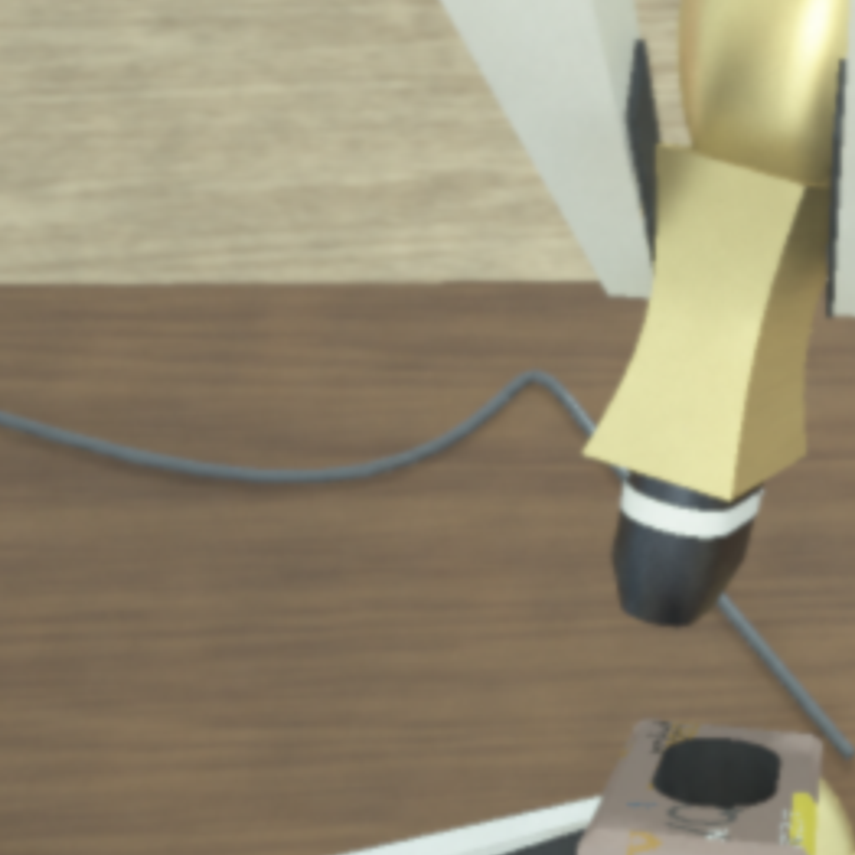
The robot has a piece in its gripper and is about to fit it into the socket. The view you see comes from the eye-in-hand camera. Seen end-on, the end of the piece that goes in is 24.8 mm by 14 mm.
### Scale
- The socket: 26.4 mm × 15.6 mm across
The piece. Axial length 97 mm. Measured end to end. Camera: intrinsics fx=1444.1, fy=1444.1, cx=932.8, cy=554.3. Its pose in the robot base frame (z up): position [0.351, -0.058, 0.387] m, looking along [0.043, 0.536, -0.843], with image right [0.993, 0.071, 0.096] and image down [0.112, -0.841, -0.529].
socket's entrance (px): (718, 770)
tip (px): (669, 603)
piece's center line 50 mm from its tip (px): (754, 233)
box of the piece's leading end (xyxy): [620, 581, 715, 627]
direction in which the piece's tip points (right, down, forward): [-0.26, 0.93, 0.27]
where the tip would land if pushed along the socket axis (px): (657, 735)
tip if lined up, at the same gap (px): (731, 632)
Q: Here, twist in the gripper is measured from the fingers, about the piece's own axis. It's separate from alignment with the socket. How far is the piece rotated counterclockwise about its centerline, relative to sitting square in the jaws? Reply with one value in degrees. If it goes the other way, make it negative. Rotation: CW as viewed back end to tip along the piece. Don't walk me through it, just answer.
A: -14
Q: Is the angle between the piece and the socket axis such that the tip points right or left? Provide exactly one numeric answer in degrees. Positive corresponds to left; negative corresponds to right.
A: 7
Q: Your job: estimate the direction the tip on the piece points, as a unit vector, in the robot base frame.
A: [-0.14, -0.65, -0.75]
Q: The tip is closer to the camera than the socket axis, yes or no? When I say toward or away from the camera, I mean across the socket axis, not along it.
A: no
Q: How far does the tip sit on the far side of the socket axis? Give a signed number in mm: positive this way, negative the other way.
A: 12.3
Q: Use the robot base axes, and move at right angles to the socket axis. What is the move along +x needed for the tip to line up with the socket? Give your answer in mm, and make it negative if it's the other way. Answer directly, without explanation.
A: 9.6
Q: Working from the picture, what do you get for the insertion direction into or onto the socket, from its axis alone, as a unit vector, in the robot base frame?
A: [0.00, -0.73, -0.68]
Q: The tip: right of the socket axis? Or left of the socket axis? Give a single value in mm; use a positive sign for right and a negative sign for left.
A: -8.3
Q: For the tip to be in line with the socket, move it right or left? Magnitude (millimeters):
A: right, 8.3 mm
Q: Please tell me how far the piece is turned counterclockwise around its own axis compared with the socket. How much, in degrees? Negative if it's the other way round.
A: -13
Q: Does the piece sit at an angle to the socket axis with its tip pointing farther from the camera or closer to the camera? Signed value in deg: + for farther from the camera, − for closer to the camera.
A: 7
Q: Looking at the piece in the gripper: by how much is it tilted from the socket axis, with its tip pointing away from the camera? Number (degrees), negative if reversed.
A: 7
